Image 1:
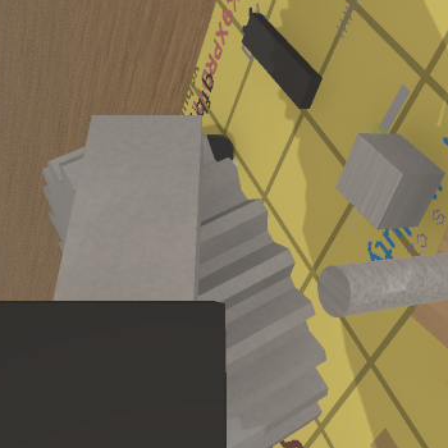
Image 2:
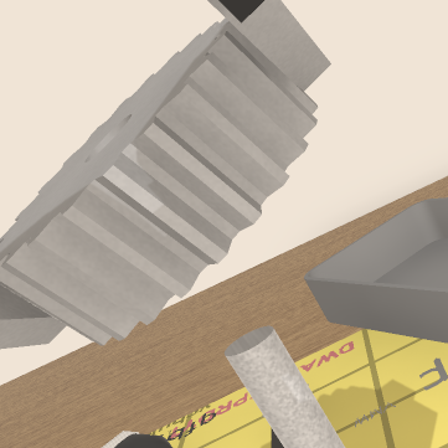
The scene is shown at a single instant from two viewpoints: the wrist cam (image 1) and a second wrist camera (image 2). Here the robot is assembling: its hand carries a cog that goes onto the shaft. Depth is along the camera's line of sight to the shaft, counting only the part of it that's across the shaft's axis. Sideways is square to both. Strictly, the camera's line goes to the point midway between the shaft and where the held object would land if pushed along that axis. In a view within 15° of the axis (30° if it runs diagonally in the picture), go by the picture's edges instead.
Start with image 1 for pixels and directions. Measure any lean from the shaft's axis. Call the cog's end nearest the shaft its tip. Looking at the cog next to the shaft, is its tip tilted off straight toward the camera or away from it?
Its tip is tilted off toward the camera.
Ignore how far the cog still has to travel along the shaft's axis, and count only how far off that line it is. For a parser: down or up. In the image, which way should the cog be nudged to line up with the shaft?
down
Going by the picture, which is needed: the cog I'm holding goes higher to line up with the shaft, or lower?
lower
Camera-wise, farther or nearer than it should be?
Nearer
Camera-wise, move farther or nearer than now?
Farther
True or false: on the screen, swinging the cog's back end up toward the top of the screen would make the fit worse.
False
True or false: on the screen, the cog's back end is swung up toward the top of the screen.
False
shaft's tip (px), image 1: (333, 291)
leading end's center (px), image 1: (222, 275)
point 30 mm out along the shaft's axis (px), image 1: (194, 310)
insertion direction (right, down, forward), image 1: [0.86, -0.09, 0.50]
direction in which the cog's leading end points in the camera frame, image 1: [0.83, -0.43, 0.35]
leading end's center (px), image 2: (203, 213)
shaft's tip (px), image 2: (249, 340)
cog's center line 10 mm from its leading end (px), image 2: (155, 175)
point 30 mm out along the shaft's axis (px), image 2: (160, 198)
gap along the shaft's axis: 24 mm
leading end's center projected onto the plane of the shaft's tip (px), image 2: (270, 324)
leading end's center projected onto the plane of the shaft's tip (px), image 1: (333, 263)
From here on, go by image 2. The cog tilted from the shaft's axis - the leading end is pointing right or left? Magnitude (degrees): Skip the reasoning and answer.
21° right
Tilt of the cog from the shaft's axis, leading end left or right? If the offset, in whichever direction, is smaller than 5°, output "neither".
right
